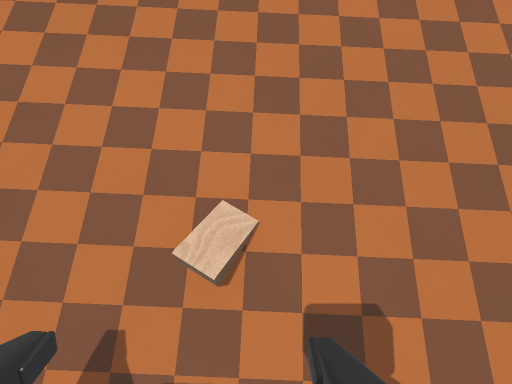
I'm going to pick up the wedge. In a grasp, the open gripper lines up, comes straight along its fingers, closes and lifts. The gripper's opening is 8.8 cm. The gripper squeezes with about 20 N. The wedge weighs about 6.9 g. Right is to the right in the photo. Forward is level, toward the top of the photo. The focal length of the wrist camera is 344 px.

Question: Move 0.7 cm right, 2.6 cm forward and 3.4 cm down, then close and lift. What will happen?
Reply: It slips out as the fingers close.

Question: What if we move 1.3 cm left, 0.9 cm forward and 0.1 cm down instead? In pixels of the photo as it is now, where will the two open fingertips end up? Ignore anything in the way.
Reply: [28, 313] and [271, 318]
